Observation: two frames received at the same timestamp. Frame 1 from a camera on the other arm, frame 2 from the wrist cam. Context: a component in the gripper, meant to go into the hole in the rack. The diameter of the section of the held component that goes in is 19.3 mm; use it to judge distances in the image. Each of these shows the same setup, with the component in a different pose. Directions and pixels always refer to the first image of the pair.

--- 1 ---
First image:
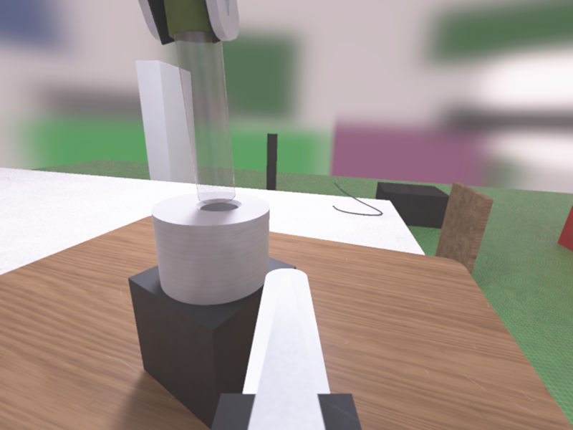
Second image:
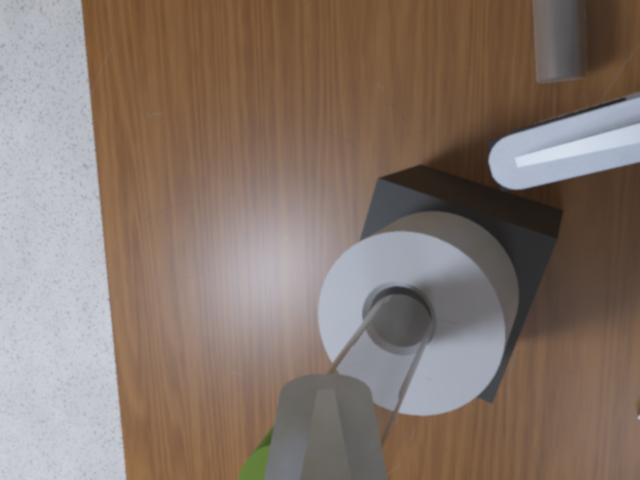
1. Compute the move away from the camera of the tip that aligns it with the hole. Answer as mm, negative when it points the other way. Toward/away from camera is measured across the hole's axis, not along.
+2

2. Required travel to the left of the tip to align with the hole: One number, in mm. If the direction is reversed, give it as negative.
-1

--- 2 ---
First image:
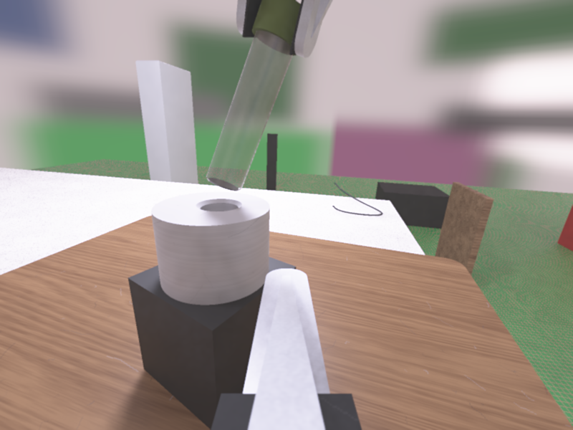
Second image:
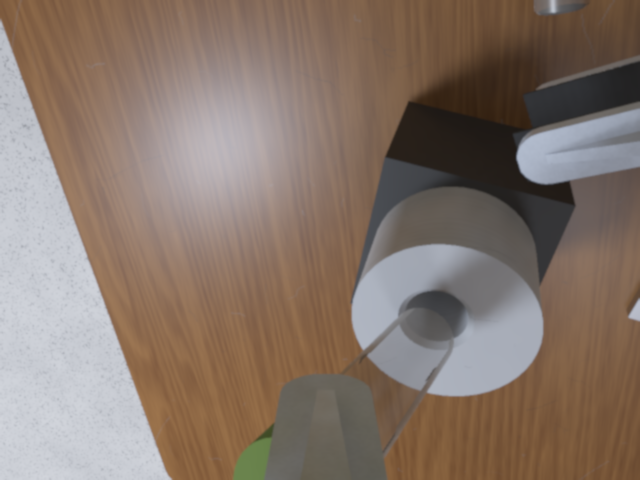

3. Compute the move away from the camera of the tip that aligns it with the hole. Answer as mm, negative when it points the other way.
-2

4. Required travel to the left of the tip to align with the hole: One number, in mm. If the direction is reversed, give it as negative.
+3

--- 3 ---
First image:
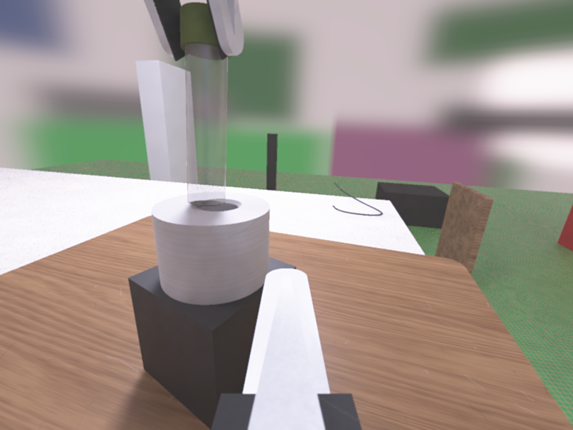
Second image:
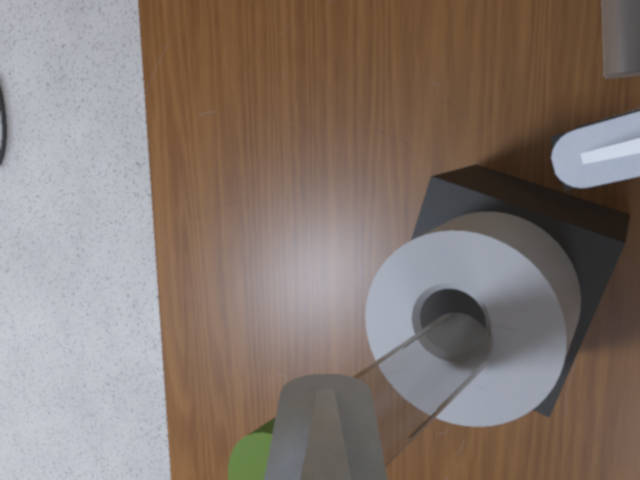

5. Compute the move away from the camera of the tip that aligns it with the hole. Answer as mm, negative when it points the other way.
0

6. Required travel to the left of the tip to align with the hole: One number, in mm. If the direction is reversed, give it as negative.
-7

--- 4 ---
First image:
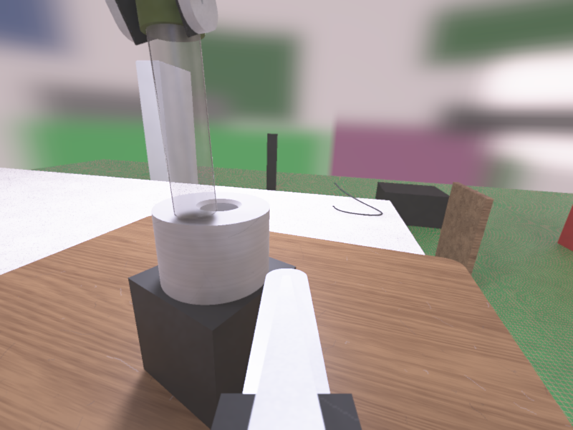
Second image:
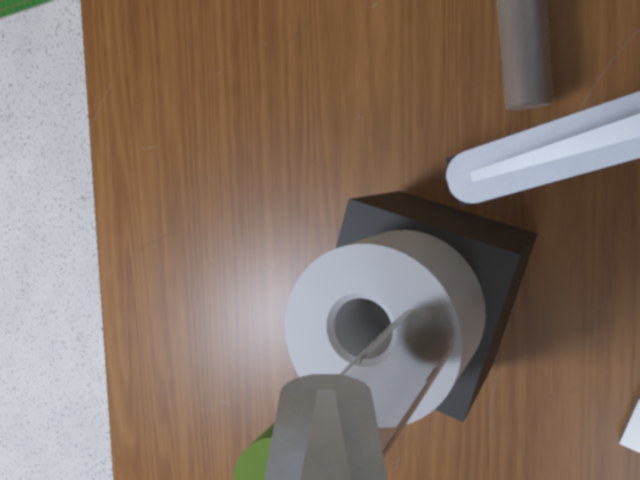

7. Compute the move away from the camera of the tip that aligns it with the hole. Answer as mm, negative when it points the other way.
+18

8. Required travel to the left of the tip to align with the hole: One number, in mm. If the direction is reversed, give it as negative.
-11
